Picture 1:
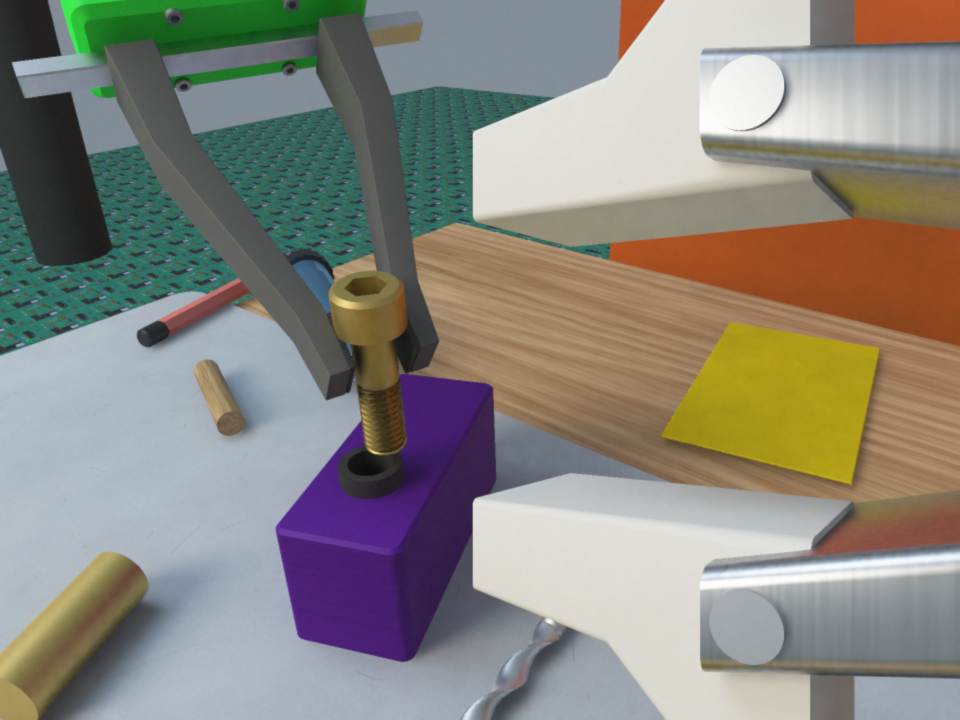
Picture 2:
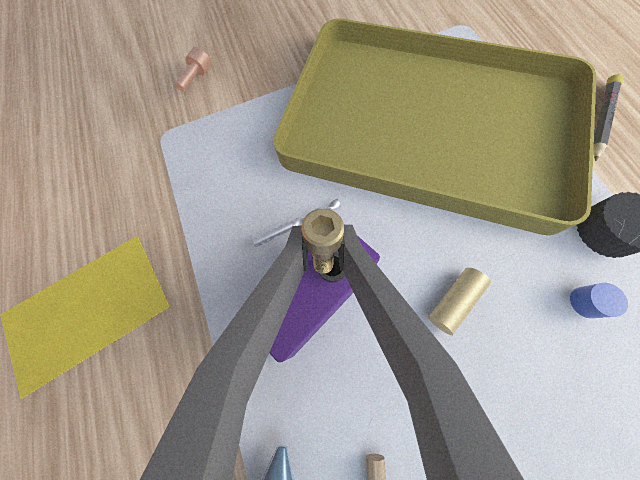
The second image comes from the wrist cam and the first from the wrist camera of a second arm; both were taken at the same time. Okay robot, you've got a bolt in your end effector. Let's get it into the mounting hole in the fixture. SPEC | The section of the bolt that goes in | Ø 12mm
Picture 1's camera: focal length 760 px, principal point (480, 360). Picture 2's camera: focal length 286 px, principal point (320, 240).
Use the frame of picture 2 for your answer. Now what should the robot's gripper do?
Swing the bolt's tail end 2.5° left and 5.8° down in the image, pivoting on its leading end. Shift the bolt 5.4 mm right. Then slide it straight in.
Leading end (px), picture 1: (386, 442)
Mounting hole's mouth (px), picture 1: (370, 462)
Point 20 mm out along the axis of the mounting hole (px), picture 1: (362, 401)
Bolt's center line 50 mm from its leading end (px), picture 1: (366, 286)
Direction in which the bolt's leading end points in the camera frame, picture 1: [0.03, 0.83, 0.56]
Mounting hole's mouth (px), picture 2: (332, 265)
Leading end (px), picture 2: (323, 264)
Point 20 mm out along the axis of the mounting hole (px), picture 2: (331, 257)
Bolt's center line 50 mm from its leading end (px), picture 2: (322, 225)
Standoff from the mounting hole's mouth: 4.6 mm
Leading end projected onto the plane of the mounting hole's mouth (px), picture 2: (323, 266)
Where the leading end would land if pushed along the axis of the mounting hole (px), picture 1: (387, 456)
